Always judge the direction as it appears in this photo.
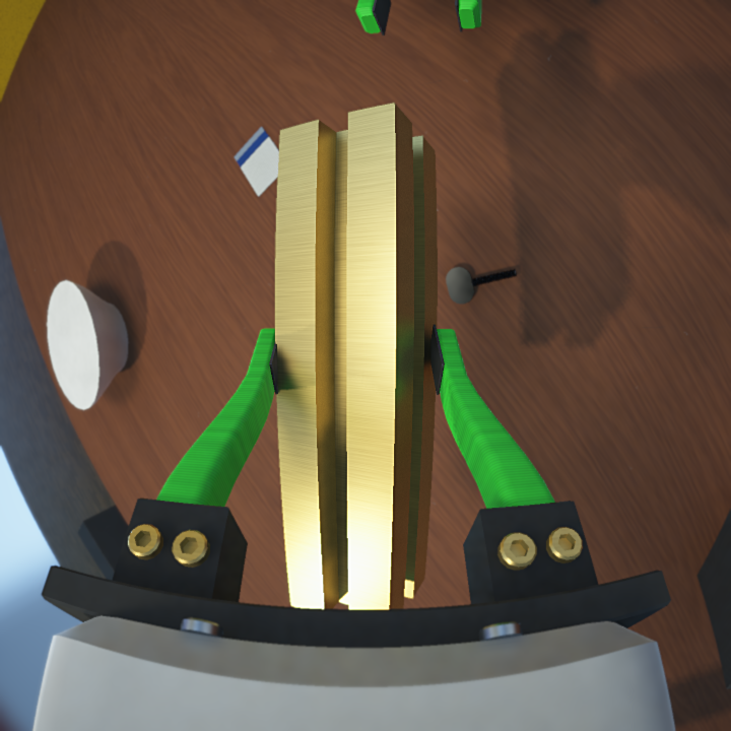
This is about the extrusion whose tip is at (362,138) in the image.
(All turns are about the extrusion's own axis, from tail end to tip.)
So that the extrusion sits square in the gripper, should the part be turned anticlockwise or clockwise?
Clockwise
